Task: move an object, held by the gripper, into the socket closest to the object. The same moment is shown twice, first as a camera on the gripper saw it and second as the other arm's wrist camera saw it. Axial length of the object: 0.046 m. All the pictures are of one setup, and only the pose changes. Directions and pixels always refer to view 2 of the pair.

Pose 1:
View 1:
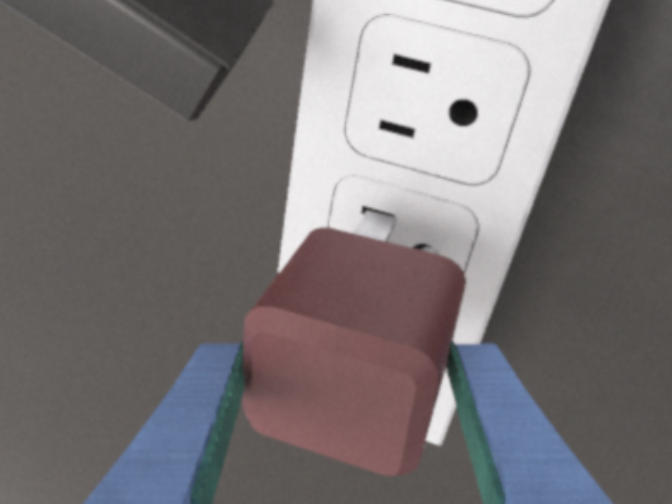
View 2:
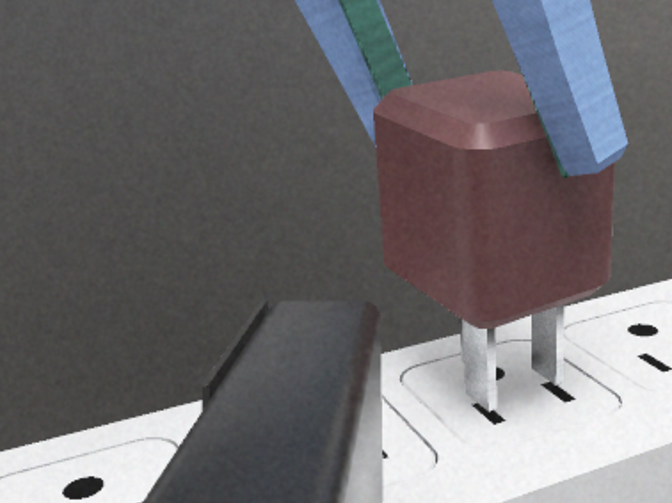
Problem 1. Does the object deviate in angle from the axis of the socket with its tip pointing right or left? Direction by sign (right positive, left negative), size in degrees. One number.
0.0
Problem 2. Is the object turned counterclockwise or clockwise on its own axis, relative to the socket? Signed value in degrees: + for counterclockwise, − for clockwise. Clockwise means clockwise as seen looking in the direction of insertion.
4.4
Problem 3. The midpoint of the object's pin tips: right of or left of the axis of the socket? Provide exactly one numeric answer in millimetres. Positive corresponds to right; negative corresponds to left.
-1.7
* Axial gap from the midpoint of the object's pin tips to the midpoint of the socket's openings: 1.8 mm

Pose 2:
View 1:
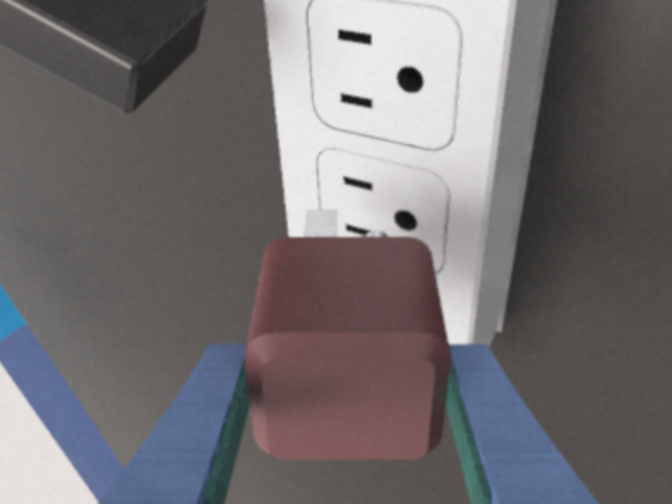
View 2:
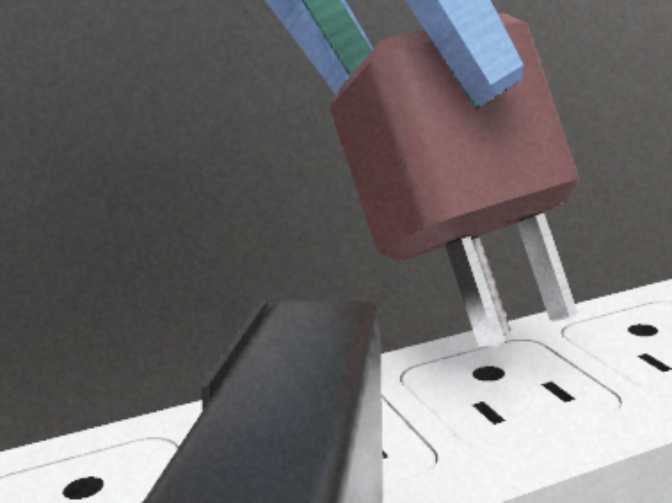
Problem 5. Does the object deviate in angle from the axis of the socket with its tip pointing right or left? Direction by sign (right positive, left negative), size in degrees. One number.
17.9
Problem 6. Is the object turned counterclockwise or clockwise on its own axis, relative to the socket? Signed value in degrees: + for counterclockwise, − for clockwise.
-0.4
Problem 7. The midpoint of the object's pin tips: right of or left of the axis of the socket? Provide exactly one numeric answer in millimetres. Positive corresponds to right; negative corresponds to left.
1.2
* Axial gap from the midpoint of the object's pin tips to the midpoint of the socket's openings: 10.5 mm

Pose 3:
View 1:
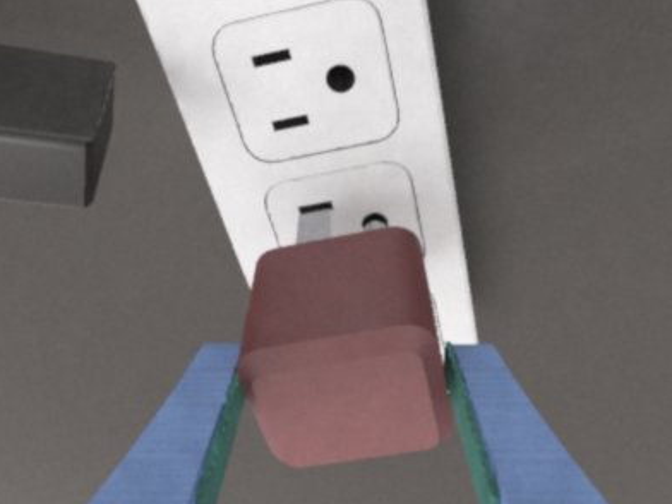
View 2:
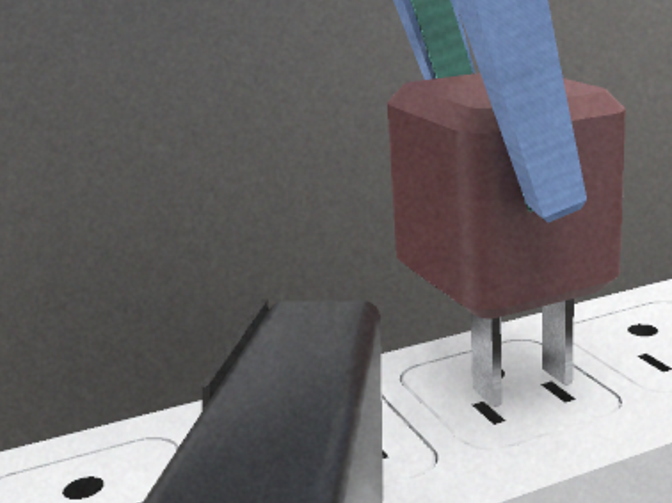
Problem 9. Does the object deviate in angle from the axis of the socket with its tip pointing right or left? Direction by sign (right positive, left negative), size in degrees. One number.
0.1
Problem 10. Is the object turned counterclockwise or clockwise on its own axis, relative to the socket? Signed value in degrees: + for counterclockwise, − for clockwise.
0.0
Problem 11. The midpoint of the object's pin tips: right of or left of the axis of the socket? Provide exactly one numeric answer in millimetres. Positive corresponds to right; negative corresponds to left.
-0.1
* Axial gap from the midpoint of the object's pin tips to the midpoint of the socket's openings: 2.5 mm
